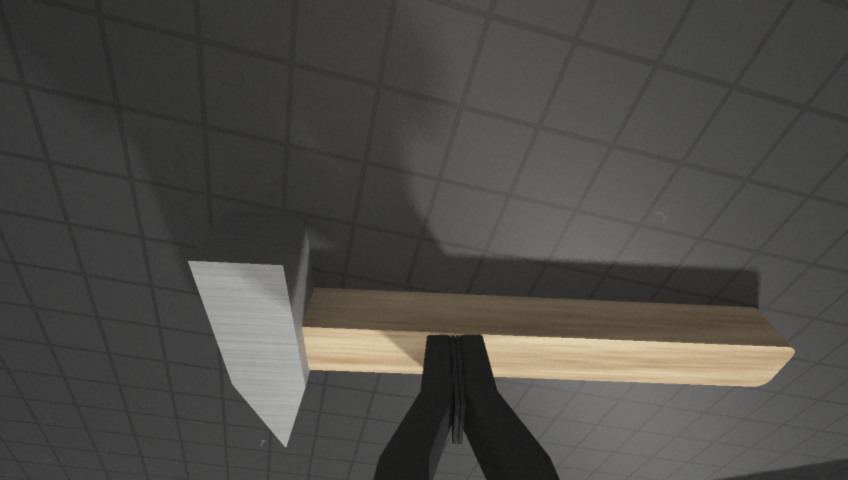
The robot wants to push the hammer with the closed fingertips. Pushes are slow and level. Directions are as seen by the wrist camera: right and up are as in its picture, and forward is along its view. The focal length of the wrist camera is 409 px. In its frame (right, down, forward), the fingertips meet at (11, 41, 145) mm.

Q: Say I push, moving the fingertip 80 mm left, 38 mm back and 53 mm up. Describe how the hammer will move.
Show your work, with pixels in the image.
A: The push goes from (453, 355) to (156, 194).
In the image, it goes mostly left.
The center of mass is at (301, 328). Projected to the push's height, it's at (296, 344).
The push's line passes above the center of mass.
Pushing left, above the center of mass, turns it counterclockwise.
Answer: It slides, and turns counterclockwise by about 30° (seen from above).

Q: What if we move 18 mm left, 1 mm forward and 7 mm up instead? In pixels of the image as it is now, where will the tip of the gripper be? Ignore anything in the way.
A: (403, 334)

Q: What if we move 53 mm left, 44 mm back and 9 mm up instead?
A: (252, 367)

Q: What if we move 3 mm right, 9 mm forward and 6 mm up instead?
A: (459, 333)

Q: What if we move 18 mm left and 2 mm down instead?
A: (401, 359)
